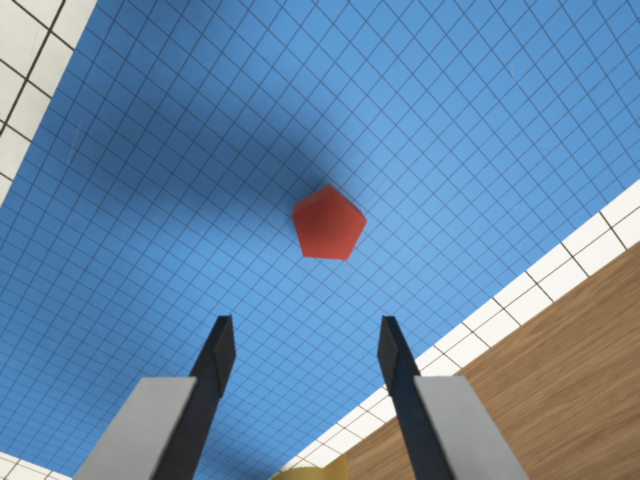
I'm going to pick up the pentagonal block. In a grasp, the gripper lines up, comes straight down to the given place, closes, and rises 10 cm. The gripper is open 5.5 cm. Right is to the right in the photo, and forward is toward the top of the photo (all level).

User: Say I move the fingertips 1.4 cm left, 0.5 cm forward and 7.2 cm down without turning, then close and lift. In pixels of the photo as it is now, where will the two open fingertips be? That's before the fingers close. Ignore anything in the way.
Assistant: [241, 249] and [330, 250]

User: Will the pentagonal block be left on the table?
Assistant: Yes

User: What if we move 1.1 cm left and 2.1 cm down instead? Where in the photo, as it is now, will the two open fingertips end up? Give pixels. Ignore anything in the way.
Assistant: [221, 304] and [344, 304]

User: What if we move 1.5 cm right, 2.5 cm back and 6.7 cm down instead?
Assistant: [290, 294] and [375, 295]

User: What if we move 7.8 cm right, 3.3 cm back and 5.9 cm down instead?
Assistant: [389, 309] and [474, 310]

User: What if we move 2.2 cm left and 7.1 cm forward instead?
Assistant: [125, 133] and [323, 139]

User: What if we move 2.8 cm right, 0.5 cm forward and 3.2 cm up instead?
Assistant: [306, 403] and [509, 401]

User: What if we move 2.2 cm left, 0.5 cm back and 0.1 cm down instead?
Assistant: [179, 345] and [322, 345]

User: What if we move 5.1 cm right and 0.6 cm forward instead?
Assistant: [369, 320] and [512, 321]

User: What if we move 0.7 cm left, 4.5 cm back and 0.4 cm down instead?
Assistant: [232, 409] and [354, 408]
